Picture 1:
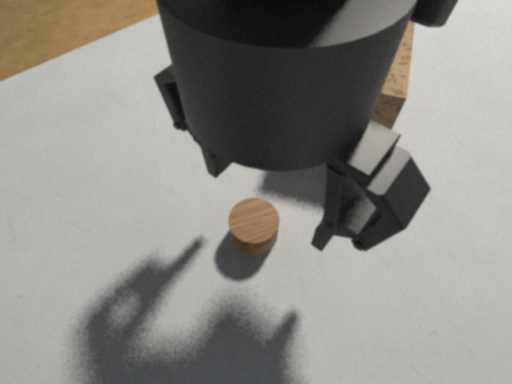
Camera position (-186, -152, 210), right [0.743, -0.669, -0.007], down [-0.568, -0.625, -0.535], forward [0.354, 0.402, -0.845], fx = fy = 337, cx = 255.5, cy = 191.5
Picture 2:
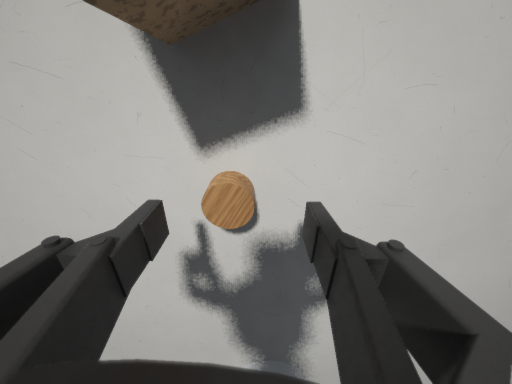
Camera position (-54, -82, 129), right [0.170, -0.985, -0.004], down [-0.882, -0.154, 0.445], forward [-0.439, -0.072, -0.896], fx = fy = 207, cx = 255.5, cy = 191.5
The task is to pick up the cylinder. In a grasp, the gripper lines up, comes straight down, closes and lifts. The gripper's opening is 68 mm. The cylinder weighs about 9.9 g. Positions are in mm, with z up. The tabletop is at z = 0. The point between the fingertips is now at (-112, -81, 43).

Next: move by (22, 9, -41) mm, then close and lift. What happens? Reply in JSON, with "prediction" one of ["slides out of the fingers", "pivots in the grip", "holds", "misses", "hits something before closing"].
{"prediction": "misses"}

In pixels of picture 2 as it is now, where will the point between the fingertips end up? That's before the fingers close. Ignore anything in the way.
(231, 149)
